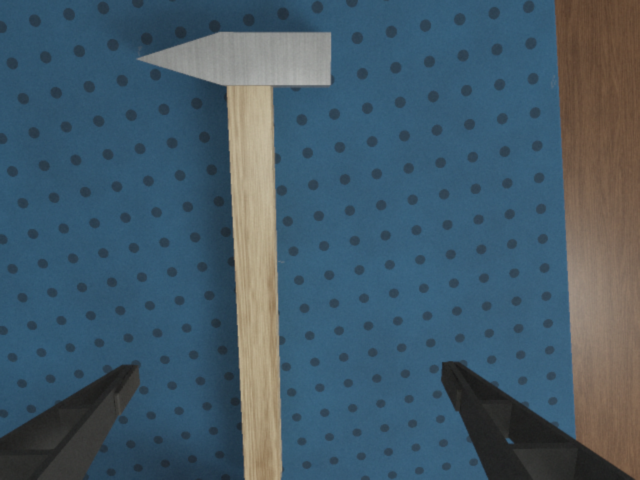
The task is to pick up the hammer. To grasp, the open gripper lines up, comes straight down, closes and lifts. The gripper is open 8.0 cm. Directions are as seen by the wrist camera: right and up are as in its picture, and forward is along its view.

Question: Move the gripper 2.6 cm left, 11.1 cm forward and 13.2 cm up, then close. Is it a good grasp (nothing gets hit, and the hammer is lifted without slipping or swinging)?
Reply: No

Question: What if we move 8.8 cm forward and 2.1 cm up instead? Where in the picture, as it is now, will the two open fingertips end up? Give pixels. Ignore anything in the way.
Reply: [212, 272] and [392, 271]

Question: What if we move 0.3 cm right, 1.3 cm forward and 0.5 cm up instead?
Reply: [166, 343] and [440, 340]

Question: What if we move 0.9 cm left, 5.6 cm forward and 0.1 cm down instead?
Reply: [170, 336] and [382, 334]
